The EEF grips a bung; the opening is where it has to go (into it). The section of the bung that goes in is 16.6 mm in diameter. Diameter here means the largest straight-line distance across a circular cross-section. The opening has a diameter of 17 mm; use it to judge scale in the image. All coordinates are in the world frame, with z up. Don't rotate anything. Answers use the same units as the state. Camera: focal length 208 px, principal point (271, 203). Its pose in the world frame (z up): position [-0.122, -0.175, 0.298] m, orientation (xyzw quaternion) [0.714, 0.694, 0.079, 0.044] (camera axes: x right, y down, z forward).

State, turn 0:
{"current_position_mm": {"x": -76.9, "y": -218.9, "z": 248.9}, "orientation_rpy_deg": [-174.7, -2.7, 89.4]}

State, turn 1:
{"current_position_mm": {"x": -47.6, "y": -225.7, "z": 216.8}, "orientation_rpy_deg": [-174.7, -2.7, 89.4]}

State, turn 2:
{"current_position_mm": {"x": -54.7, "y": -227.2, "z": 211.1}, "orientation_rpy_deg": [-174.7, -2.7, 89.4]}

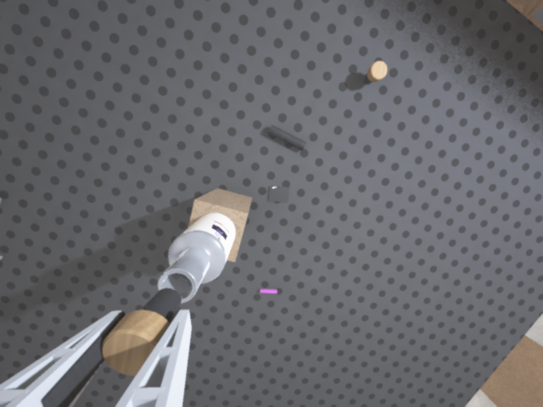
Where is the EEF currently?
{"x": -54.7, "y": -227.2, "z": 211.1}
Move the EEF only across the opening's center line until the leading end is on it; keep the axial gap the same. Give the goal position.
{"x": -55.5, "y": -226.6, "z": 211.1}
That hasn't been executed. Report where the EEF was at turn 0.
{"x": -76.9, "y": -218.9, "z": 248.9}
